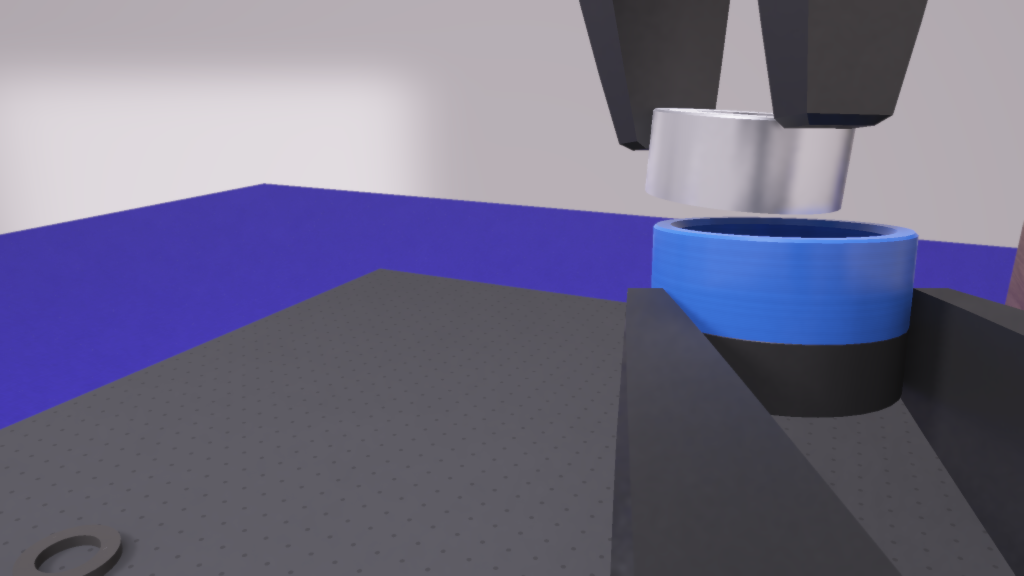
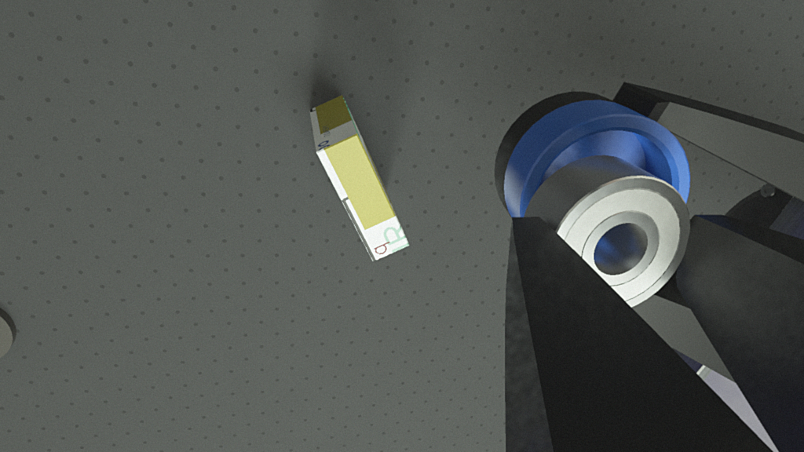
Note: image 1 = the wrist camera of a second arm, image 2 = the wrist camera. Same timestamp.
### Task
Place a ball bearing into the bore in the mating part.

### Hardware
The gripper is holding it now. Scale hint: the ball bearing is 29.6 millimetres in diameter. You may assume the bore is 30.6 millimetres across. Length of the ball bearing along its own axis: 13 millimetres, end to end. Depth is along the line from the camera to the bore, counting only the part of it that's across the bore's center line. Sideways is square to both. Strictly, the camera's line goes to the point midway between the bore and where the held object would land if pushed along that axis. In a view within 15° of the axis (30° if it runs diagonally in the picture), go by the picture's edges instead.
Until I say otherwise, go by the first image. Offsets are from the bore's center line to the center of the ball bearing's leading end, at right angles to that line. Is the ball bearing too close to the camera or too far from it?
Too far
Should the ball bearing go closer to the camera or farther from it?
Closer
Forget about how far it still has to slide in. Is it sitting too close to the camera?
No
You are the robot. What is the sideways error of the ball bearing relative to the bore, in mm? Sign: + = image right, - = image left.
-6.0 mm
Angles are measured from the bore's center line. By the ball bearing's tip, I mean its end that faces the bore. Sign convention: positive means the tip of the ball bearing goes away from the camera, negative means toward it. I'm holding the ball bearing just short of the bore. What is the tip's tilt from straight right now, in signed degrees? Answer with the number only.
5
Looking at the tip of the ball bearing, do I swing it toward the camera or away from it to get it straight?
Toward
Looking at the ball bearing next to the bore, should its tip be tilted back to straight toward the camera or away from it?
Its tip should be tilted back toward the camera.
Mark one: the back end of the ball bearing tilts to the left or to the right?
right
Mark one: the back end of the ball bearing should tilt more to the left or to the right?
left
